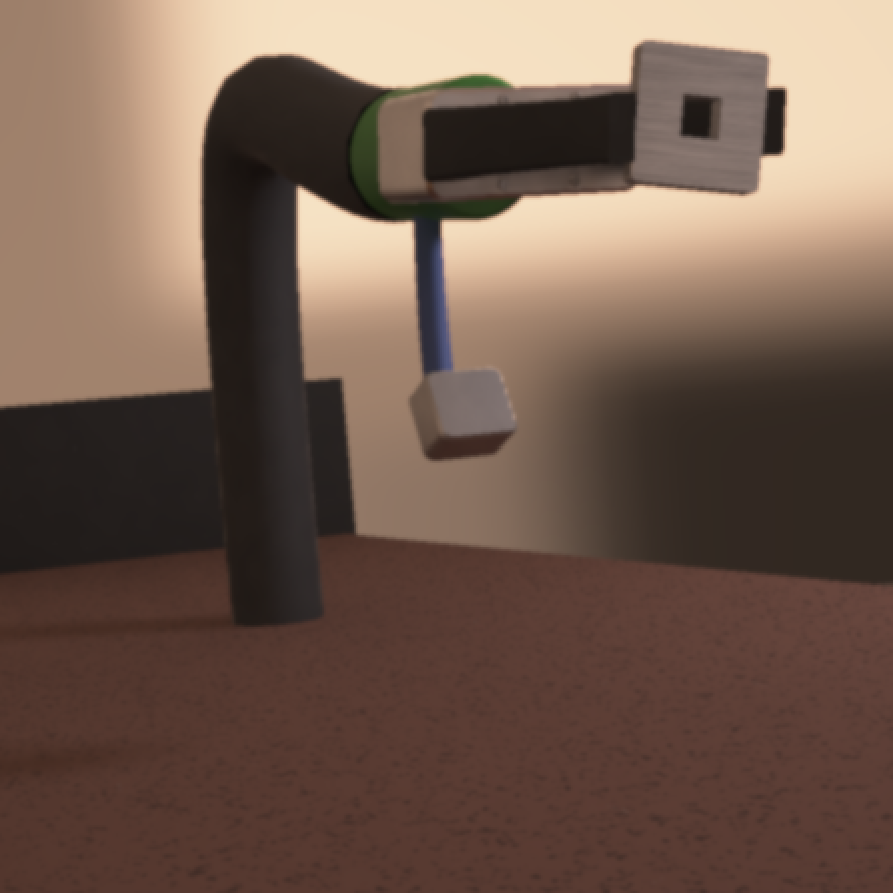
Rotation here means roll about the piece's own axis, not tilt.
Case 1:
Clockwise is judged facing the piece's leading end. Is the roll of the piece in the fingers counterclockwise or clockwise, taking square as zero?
Clockwise
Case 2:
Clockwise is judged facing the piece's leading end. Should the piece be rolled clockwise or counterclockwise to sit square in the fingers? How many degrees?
Counterclockwise, 9°
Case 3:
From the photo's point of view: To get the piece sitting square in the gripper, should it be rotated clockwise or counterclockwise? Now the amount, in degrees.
Counterclockwise, 9°
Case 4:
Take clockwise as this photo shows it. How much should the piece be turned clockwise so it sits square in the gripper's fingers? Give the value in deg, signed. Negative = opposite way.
-9
